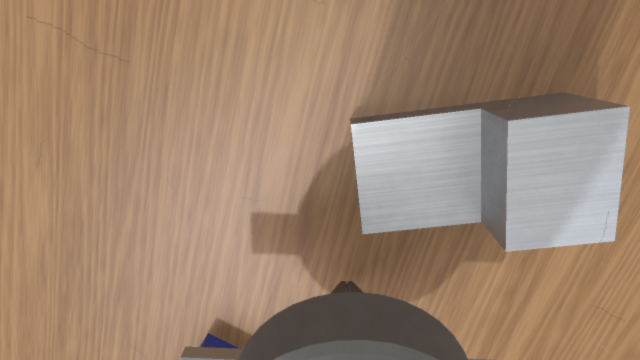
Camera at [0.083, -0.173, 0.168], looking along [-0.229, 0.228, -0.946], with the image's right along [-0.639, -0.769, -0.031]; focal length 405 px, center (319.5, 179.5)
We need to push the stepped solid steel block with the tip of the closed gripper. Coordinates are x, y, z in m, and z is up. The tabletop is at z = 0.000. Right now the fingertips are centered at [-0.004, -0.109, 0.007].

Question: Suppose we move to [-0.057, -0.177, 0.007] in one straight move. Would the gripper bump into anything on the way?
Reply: No.
